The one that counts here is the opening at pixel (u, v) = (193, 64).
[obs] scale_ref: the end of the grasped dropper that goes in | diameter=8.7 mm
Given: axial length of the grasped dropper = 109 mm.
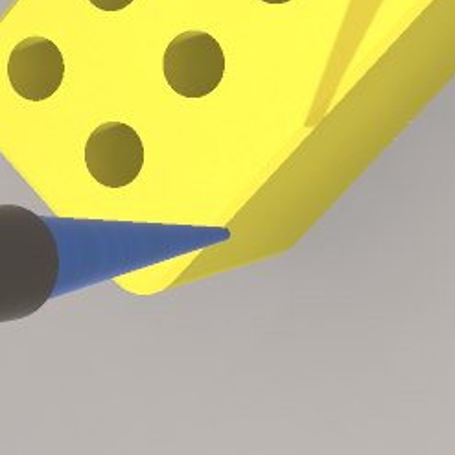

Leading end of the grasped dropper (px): [223, 234]
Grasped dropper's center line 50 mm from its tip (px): [12, 261]
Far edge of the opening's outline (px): [162, 67]
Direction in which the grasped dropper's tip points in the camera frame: [0.35, 0.04, 0.94]
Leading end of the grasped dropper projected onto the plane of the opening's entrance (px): [263, 224]
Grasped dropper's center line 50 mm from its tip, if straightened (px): [14, 284]
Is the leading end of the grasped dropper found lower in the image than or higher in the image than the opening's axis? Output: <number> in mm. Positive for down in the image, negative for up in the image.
22.9
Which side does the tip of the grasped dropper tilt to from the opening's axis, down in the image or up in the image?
Down
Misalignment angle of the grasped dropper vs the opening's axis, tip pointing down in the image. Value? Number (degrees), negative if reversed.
2.4
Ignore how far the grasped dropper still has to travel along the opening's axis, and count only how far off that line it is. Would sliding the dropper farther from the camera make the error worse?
No
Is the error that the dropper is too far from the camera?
No
